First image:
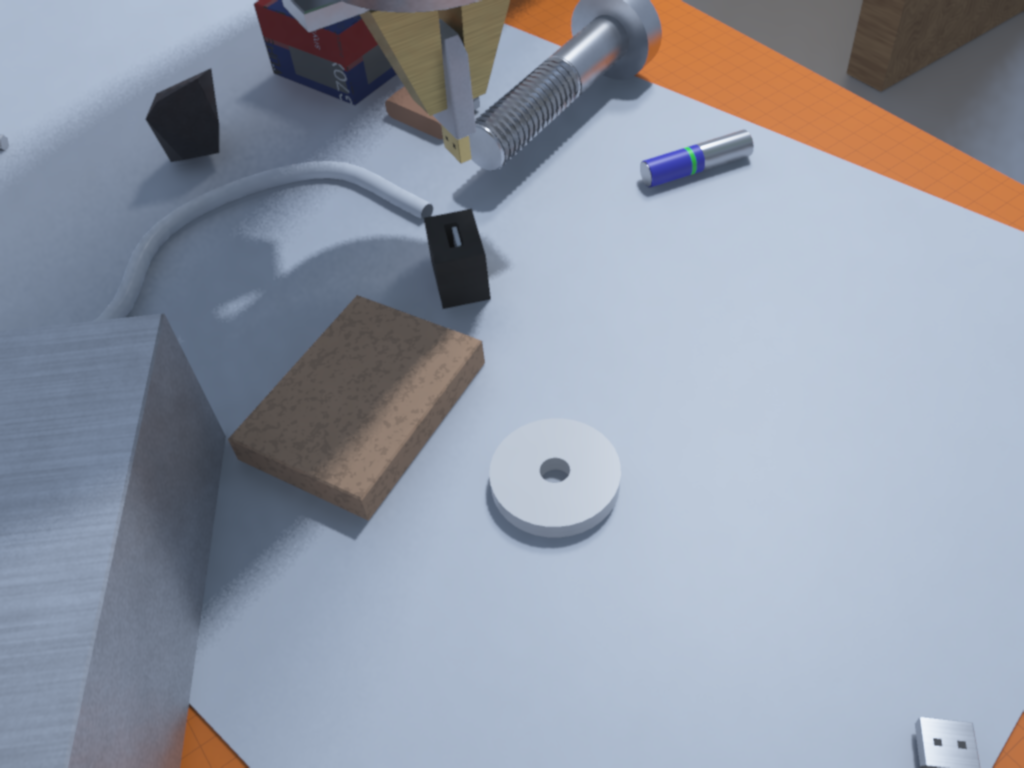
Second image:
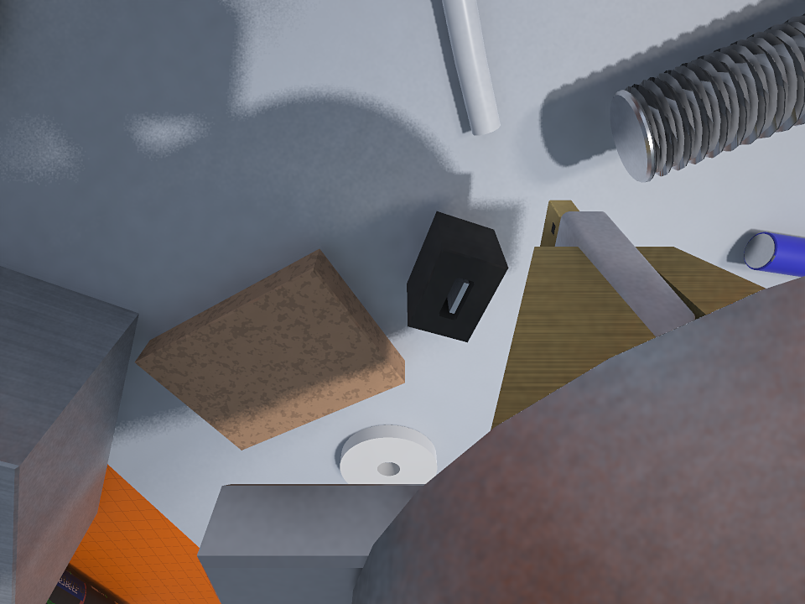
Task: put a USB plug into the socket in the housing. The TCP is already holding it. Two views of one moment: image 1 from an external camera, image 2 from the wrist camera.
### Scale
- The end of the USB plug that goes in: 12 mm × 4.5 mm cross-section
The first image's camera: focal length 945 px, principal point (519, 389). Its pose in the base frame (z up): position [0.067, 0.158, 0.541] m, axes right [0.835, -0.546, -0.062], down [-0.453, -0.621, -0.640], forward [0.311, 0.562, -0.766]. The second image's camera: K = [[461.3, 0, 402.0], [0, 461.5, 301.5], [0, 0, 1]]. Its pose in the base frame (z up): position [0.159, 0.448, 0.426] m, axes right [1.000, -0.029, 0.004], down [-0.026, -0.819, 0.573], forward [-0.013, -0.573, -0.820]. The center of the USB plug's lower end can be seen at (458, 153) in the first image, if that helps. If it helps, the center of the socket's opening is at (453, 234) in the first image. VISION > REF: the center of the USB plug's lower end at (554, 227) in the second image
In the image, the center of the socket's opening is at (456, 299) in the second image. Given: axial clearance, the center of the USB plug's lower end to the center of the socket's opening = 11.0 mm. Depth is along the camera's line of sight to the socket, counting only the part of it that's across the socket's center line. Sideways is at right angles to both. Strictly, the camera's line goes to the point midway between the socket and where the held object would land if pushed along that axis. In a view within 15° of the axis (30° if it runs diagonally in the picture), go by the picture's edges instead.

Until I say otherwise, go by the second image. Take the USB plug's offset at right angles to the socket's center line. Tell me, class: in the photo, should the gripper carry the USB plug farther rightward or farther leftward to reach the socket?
It should carry it farther leftward.

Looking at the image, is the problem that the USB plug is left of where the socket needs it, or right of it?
It's right of it.

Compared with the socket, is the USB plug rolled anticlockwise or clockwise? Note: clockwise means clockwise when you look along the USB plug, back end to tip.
anticlockwise

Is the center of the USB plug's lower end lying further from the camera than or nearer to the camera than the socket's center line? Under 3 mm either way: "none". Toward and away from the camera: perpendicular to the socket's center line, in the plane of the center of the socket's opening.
nearer

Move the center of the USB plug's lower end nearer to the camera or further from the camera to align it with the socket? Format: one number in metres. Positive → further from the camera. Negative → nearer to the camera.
0.016

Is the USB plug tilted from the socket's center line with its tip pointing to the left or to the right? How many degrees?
0°
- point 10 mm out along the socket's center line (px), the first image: (450, 211)
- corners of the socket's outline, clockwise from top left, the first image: (443, 224), (457, 221), (464, 245), (449, 248)
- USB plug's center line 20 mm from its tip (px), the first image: (451, 103)
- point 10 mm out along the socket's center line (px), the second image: (460, 323)
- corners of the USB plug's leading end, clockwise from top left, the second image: (548, 199), (571, 199), (559, 254), (538, 254)
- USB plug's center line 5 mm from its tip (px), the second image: (561, 239)
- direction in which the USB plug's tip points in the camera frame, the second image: [-0.01, -0.58, 0.82]
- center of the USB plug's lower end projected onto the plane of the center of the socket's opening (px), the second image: (540, 205)
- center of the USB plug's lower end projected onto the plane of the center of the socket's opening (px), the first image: (461, 178)
